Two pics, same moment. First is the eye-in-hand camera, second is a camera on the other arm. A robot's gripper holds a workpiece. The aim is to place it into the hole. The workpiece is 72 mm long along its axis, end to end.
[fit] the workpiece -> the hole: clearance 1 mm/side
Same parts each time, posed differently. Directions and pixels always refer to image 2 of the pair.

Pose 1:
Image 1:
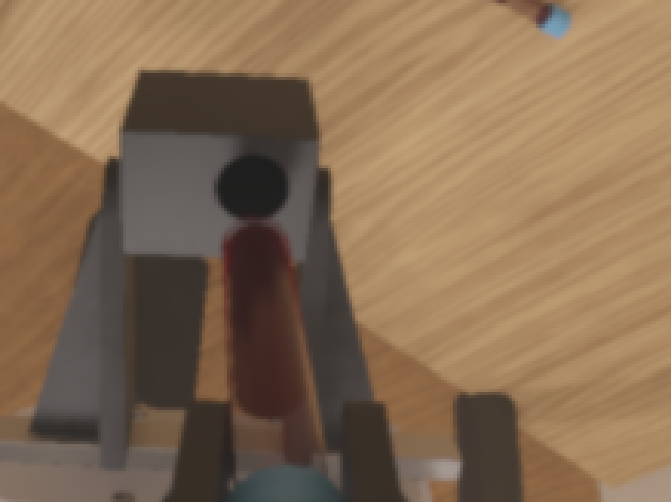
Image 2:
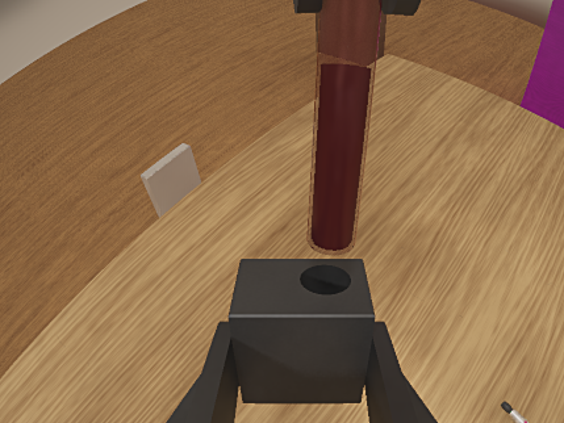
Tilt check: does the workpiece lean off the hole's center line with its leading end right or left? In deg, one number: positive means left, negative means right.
2.4
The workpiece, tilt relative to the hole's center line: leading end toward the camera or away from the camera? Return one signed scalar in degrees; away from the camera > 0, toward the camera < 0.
-0.2
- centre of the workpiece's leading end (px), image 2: x=330, y=243
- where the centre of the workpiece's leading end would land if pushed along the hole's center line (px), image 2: x=328, y=288
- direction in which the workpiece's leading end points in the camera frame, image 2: [-0.04, 0.76, 0.65]

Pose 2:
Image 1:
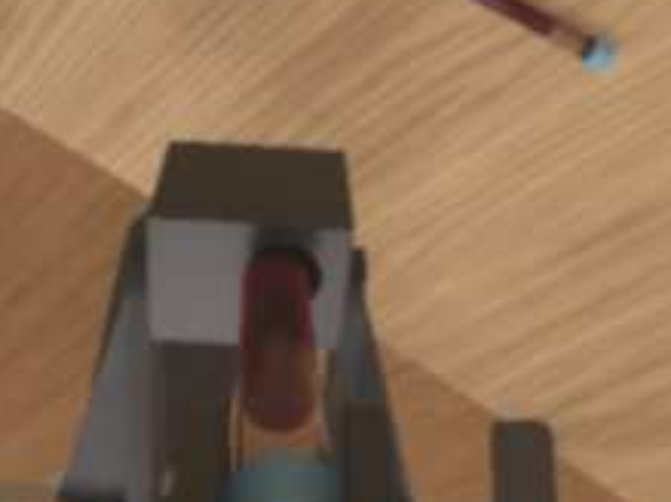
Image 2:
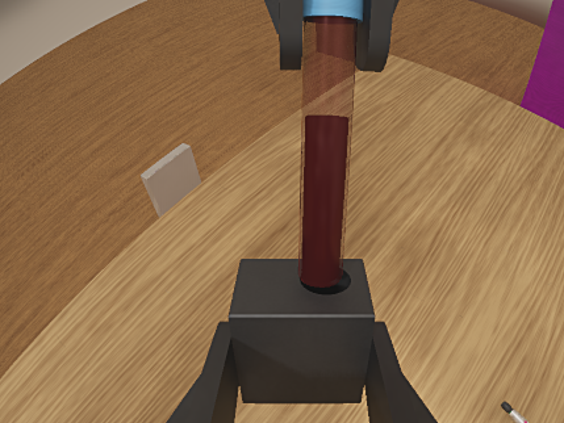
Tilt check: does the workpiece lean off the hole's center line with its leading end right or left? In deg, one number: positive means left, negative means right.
0.9
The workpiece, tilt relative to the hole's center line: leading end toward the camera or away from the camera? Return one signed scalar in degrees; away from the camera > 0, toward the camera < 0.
-8.0
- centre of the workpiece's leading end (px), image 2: x=319, y=277
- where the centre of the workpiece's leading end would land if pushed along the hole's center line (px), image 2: x=319, y=280
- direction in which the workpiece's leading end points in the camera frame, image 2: [-0.02, 0.84, 0.54]

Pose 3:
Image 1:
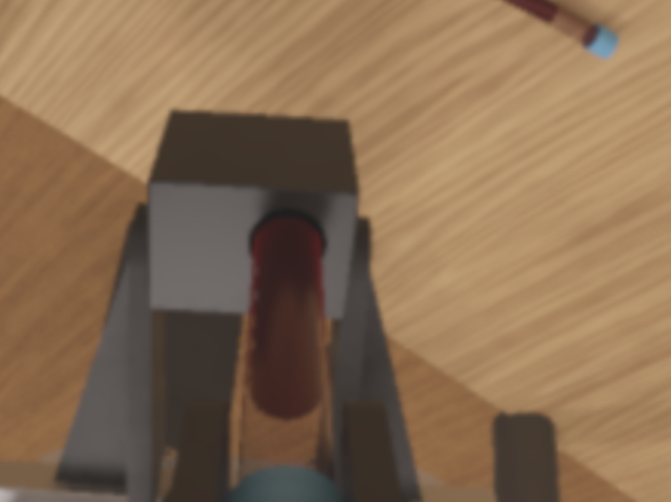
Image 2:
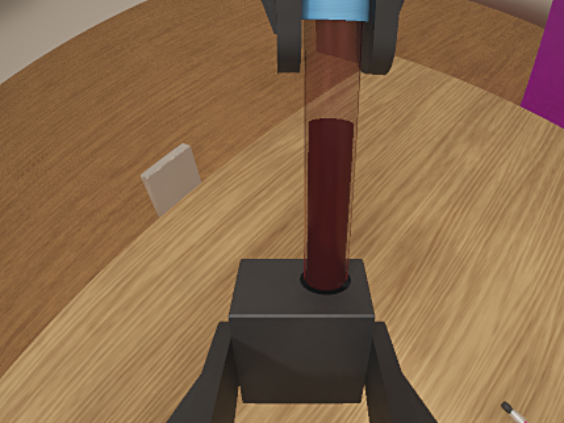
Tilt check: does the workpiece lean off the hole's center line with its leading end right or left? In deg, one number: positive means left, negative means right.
0.0
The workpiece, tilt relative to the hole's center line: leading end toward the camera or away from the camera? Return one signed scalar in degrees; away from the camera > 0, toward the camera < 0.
0.0
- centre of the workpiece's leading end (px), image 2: x=325, y=278
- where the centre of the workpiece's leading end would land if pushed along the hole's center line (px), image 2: x=325, y=279
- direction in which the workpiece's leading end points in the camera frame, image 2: [0.00, 0.76, 0.65]
